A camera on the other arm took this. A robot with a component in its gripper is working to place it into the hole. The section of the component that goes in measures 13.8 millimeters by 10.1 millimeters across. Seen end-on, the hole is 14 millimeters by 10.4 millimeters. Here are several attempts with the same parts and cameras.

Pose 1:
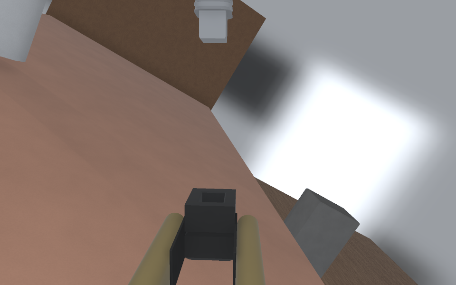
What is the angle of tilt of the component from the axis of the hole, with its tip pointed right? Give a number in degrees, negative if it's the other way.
0
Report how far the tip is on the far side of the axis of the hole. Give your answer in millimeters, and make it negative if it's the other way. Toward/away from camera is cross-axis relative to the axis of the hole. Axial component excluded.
0.0
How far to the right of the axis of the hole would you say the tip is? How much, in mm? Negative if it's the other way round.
0.0
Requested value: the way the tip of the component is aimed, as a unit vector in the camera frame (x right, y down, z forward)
[-0.02, 0.99, 0.15]

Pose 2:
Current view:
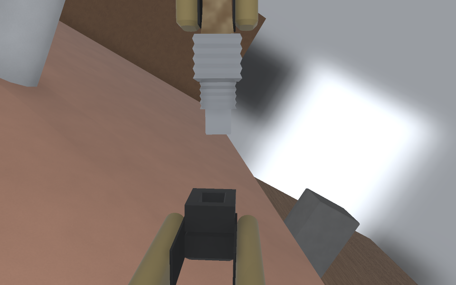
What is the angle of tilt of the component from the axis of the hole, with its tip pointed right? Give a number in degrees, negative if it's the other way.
+1
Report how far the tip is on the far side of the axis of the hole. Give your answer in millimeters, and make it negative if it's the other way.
-0.4
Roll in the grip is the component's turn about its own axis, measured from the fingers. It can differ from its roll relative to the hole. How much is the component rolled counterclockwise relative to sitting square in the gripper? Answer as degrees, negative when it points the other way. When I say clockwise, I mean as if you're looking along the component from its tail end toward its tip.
+3
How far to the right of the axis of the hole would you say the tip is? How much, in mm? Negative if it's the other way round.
+2.4
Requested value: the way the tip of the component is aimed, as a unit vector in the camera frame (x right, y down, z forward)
[0.01, 0.99, 0.13]

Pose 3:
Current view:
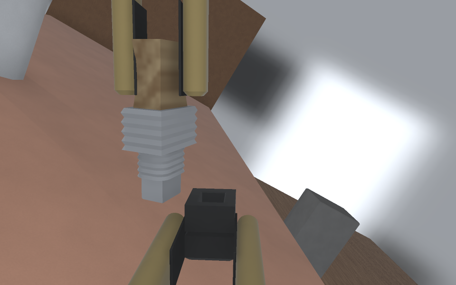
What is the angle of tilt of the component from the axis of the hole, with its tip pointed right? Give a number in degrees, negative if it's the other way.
-1
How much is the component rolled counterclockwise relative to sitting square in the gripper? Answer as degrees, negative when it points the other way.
-21
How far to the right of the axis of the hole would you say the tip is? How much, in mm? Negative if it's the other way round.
-21.3
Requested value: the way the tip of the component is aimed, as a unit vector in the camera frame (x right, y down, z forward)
[-0.04, 0.98, 0.21]

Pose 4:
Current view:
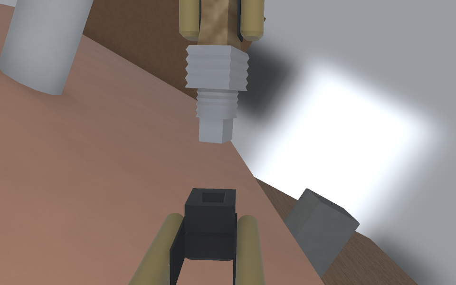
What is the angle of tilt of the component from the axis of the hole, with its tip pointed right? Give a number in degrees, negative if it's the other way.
-2
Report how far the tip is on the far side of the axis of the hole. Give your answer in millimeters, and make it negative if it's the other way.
+2.4
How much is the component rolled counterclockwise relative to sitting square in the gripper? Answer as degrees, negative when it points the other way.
-11
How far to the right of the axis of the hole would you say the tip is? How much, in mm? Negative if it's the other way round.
+1.3
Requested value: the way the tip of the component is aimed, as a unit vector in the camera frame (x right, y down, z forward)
[-0.05, 0.99, 0.14]

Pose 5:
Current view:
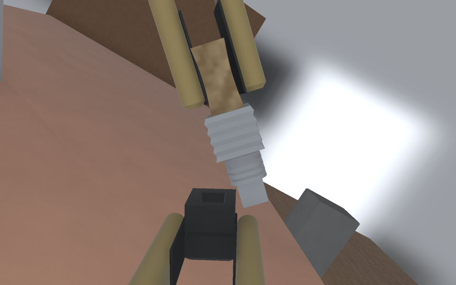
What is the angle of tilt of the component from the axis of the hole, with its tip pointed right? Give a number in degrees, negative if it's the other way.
+18
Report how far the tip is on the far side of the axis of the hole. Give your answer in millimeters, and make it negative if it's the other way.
-7.5
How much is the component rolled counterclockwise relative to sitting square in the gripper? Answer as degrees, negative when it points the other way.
-10
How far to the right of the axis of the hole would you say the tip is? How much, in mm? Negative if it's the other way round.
+18.0
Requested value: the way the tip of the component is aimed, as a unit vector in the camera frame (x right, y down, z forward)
[0.29, 0.95, 0.14]

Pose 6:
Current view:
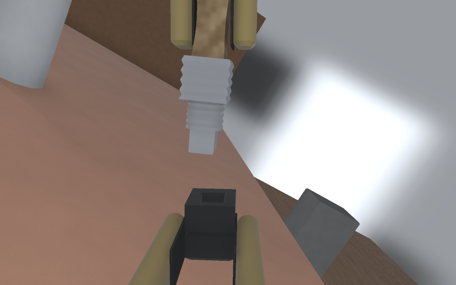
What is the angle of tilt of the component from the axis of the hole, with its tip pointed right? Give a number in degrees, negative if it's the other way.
-4
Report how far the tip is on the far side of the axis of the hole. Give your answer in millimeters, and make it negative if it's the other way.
+1.2
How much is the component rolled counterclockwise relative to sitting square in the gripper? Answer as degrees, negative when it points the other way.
0
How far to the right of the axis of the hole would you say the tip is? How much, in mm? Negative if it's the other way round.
-4.1
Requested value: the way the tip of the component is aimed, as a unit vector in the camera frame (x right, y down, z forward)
[-0.10, 0.98, 0.20]

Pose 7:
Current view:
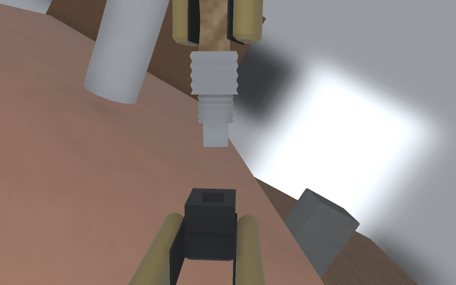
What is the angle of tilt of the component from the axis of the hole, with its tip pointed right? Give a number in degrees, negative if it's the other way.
+1
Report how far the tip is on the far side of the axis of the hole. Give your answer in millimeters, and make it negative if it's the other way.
+3.9
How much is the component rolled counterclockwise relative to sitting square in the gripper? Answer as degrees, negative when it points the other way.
+23
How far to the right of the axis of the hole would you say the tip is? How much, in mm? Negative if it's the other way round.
+1.6
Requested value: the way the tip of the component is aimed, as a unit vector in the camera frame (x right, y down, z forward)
[0.00, 0.99, 0.17]

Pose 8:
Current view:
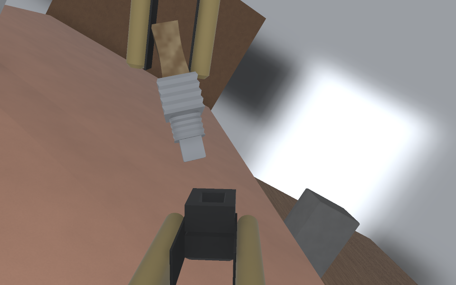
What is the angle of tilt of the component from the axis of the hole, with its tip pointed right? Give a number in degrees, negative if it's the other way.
+13
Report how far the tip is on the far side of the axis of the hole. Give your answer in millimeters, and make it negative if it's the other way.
+15.8
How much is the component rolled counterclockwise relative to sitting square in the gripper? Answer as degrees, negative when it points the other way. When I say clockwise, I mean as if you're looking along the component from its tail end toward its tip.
+2
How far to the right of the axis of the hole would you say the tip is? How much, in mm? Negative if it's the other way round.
-8.0
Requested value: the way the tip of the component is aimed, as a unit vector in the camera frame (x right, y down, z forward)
[0.23, 0.97, -0.04]
